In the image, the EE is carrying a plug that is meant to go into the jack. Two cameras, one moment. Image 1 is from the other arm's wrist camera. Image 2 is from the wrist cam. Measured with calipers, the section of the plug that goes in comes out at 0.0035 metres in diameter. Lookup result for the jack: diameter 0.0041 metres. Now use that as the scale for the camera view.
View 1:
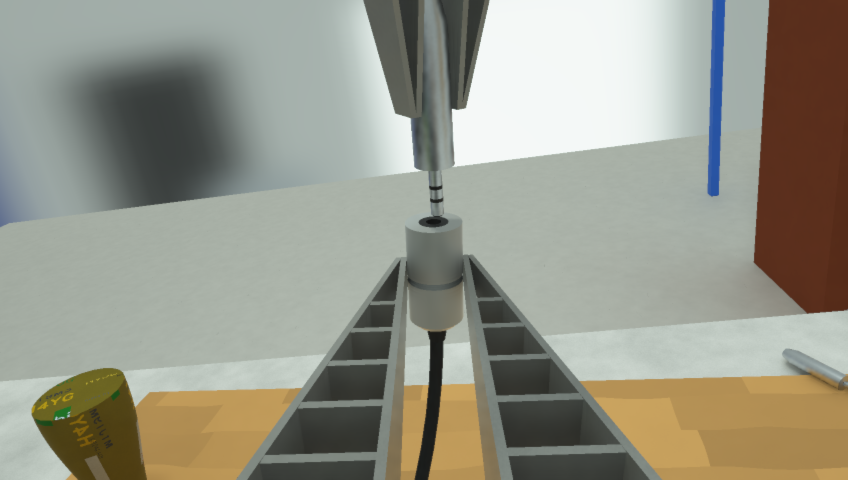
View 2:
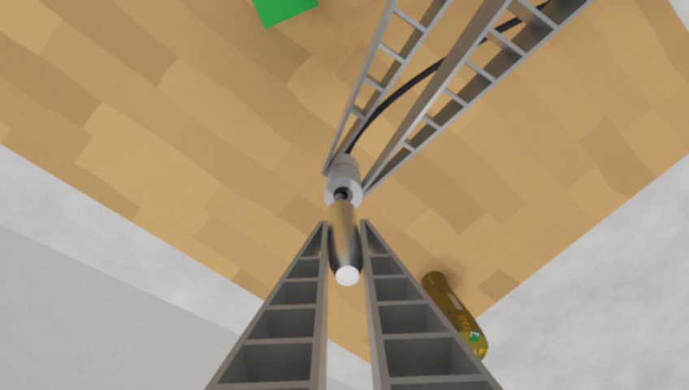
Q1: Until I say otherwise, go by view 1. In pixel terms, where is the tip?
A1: (437, 215)
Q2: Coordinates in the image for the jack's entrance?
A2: (433, 221)
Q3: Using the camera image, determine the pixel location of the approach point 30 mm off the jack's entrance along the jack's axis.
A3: (429, 108)
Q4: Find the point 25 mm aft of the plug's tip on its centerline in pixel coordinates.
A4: (431, 122)
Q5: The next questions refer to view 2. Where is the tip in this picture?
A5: (339, 196)
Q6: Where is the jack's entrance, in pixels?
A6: (343, 195)
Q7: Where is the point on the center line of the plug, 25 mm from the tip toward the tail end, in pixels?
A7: (342, 226)
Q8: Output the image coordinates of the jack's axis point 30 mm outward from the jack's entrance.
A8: (343, 231)
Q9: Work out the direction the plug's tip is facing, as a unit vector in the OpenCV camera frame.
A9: [-0.05, -0.41, 0.91]
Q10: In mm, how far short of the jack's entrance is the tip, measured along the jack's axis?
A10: 2 mm
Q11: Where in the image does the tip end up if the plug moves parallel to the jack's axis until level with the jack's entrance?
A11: (339, 195)
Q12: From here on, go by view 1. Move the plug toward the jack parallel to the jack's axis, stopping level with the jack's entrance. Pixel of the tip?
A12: (437, 221)
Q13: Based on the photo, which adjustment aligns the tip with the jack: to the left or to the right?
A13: Left
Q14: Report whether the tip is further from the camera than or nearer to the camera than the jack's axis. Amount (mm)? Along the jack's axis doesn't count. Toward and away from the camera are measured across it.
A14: 1 mm further
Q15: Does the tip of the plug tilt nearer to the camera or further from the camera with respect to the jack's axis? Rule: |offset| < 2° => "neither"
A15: neither
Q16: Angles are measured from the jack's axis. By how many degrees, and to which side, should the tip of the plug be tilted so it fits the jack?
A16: 2° to the left
